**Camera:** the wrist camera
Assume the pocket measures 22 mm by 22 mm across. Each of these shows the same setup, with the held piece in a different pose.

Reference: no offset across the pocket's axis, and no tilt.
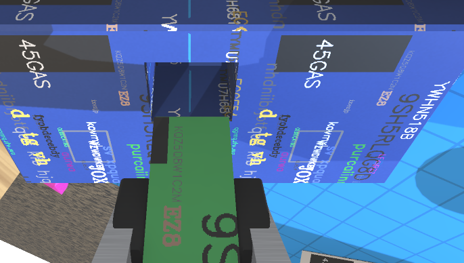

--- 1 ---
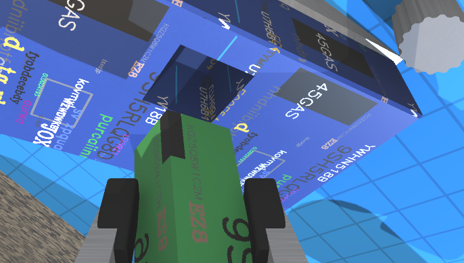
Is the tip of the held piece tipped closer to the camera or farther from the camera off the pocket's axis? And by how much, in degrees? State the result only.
1 deg closer
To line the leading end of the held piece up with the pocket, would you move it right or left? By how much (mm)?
4.3 mm right
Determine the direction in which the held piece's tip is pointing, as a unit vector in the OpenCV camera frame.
[-0.09, -0.74, 0.67]

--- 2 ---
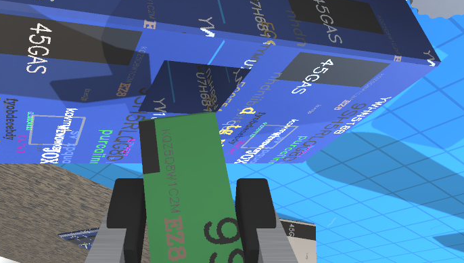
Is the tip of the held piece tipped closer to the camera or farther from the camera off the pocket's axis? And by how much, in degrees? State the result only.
2 deg farther
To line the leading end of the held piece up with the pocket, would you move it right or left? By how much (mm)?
5.2 mm right
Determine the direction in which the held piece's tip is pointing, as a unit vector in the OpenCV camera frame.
[-0.14, -0.84, 0.53]

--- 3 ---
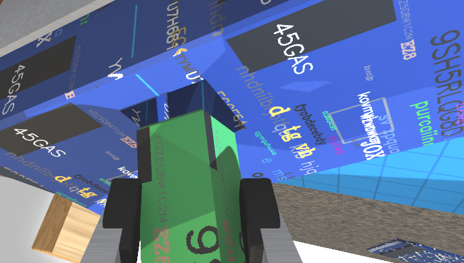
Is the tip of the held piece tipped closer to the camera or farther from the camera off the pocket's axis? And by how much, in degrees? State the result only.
11 deg closer
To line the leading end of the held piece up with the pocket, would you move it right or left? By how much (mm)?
0.3 mm left
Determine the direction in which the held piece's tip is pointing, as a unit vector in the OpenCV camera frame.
[-0.09, -0.89, 0.44]

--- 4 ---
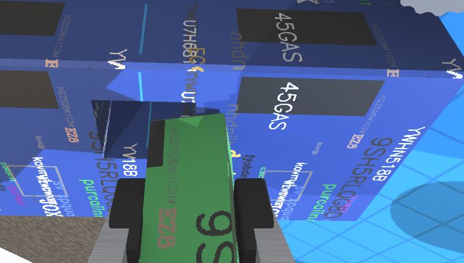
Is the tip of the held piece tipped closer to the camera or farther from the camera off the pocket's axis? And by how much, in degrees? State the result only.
0 deg
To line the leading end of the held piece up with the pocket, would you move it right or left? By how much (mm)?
10.9 mm left
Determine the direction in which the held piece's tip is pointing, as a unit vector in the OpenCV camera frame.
[0.00, -0.75, 0.66]
